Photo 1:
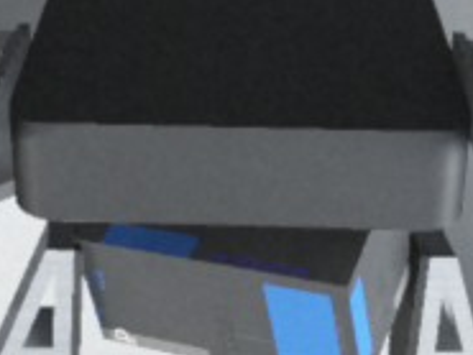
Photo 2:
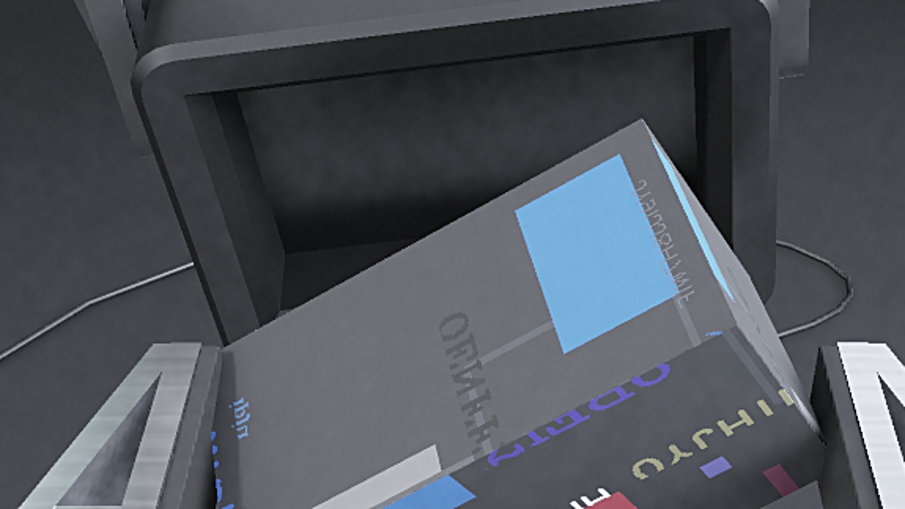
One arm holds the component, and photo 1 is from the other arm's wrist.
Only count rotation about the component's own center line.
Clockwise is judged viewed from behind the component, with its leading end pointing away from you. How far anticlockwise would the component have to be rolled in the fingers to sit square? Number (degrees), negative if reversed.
-27
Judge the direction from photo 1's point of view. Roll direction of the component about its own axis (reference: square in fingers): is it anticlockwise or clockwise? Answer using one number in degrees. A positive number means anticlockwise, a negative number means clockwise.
-27
